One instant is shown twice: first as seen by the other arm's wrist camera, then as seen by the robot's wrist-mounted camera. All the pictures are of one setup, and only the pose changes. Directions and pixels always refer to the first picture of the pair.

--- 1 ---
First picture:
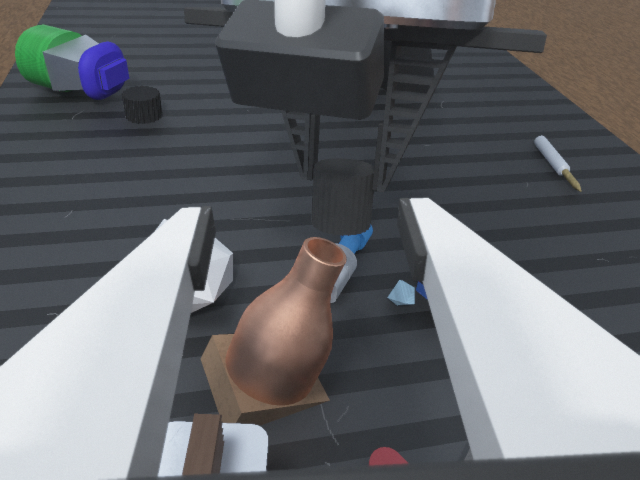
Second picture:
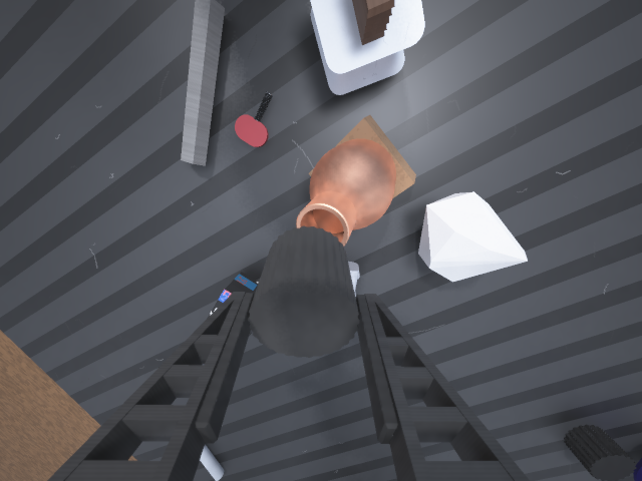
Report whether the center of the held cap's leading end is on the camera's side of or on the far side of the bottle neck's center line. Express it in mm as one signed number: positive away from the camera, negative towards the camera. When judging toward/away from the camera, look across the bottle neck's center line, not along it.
5.0

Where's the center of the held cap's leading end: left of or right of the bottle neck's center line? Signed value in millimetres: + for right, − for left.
0.8

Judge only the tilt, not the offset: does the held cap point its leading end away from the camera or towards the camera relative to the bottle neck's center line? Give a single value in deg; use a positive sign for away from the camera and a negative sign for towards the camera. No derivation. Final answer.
-1

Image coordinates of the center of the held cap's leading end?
(340, 223)

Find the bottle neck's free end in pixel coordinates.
(325, 250)

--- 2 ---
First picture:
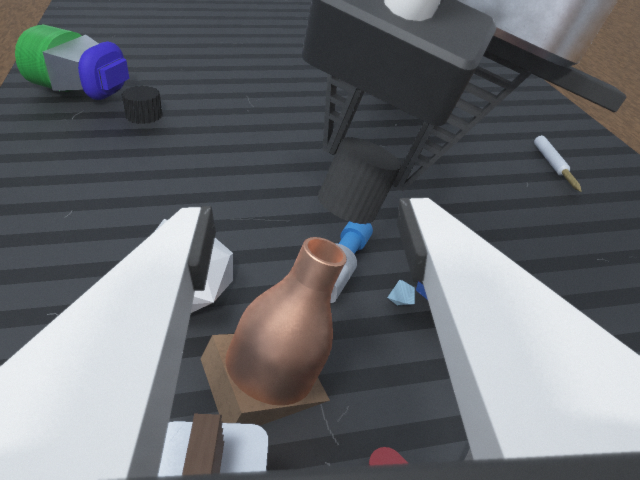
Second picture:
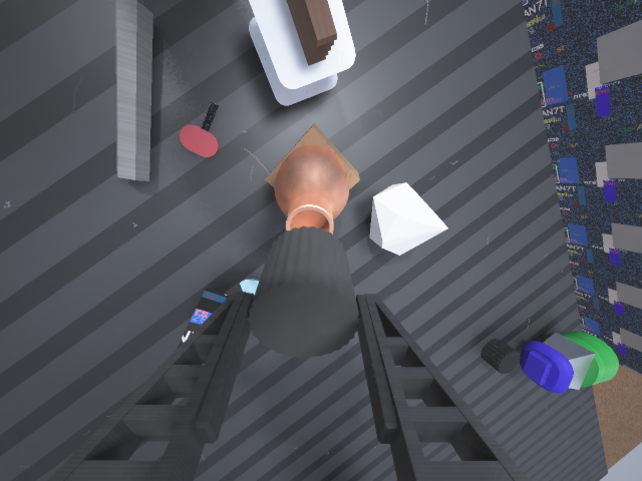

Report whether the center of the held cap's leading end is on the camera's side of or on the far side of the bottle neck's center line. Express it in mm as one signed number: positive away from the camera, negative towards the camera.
0.0

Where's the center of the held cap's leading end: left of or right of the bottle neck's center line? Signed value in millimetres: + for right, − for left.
0.0

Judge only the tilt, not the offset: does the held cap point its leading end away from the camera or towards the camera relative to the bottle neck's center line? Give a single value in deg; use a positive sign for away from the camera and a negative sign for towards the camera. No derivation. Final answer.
0

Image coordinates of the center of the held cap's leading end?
(346, 206)

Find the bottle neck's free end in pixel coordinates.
(325, 250)

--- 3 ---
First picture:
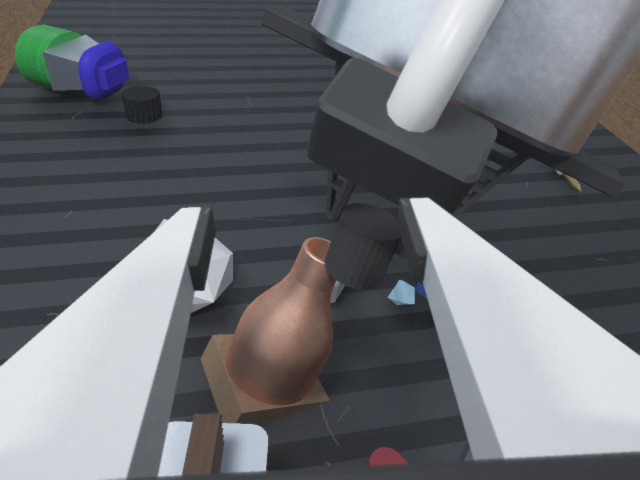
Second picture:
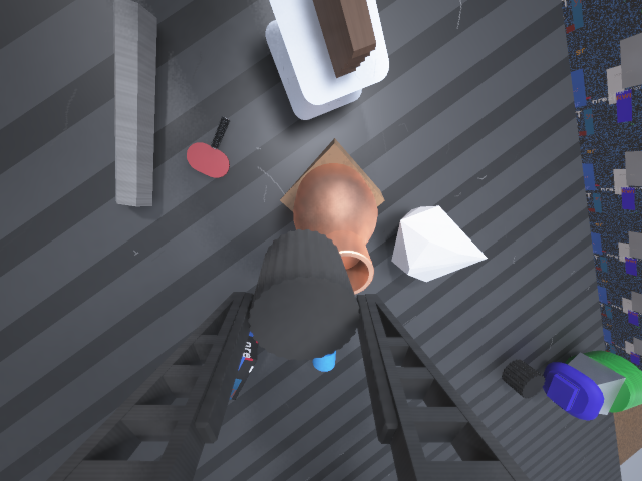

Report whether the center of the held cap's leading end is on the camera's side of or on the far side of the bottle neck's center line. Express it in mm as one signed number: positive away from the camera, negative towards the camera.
-6.7

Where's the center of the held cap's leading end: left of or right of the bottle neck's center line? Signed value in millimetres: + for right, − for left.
14.6

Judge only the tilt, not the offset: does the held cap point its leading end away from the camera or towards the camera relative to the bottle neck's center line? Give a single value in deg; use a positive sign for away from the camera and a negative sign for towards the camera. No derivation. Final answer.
5

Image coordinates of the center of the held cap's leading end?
(353, 269)

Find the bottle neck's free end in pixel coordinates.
(325, 250)
